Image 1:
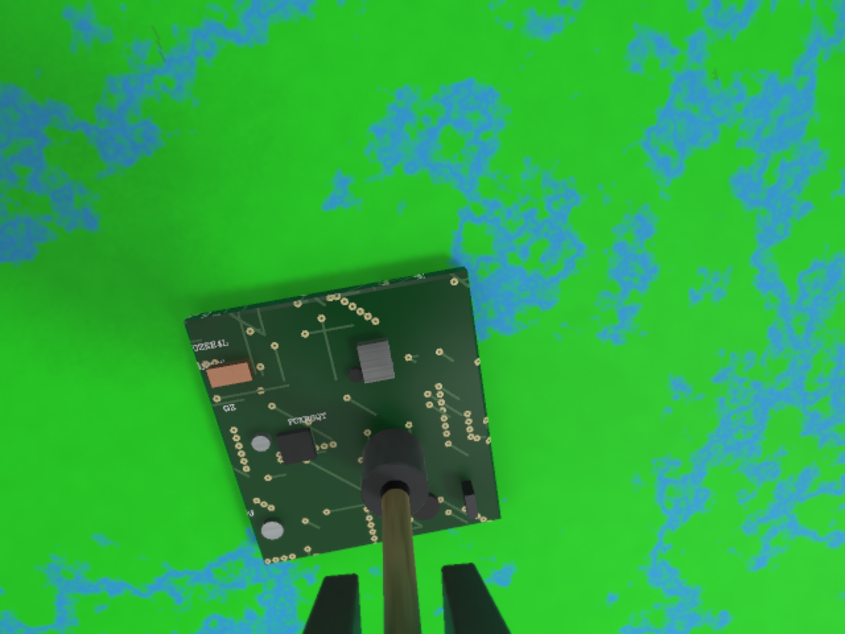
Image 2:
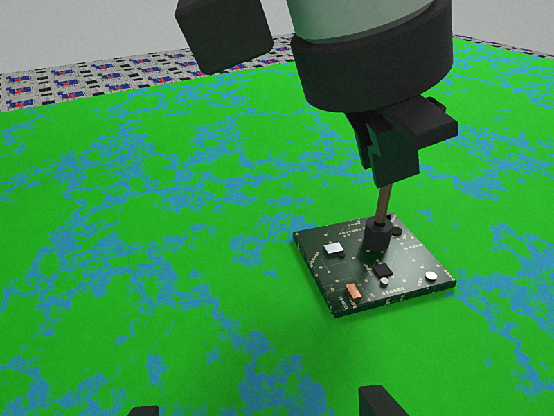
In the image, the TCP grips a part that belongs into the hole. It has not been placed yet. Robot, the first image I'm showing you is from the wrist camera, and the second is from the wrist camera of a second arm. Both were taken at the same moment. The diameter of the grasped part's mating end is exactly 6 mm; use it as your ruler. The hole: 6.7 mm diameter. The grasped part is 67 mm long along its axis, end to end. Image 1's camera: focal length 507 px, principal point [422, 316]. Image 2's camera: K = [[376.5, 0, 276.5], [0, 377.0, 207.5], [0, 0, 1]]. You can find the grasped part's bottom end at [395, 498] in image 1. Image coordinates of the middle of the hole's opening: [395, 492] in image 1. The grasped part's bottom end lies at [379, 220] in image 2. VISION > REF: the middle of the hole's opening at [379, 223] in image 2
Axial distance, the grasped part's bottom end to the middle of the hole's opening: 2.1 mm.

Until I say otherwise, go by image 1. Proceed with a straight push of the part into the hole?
Yes. It's lined up and straight, so push it straight in.
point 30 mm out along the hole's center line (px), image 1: [401, 606]
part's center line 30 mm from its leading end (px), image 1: [401, 616]
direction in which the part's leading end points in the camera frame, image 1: [-0.09, -0.31, 0.95]
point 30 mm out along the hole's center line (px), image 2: [387, 178]
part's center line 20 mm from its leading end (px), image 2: [385, 191]
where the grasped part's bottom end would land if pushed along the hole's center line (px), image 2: [379, 223]
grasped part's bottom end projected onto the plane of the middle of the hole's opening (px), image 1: [395, 492]
